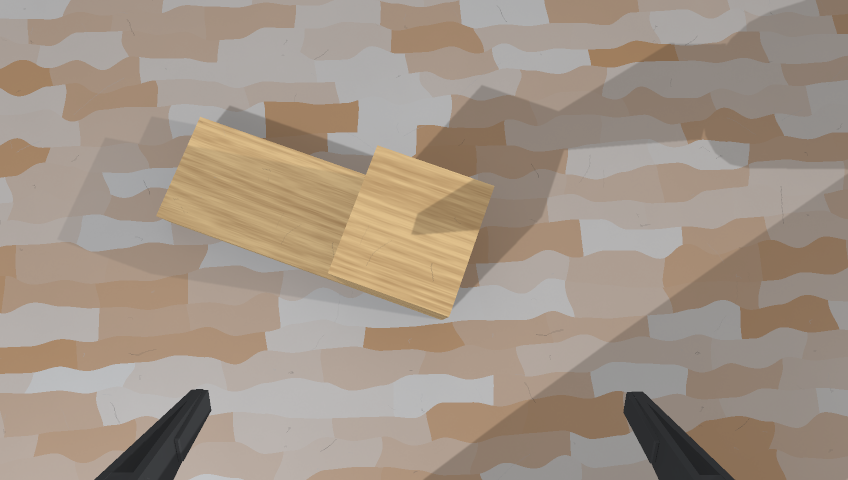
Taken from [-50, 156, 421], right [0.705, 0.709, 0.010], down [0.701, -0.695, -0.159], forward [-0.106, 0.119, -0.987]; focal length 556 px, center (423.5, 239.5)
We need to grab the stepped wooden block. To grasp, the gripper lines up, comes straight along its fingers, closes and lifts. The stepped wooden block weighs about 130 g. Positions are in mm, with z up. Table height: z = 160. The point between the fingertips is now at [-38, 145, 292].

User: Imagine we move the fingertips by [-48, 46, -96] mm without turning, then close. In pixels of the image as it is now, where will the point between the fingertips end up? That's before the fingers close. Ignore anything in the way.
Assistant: [415, 204]

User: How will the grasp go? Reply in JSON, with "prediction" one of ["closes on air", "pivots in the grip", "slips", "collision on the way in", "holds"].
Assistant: {"prediction": "holds"}
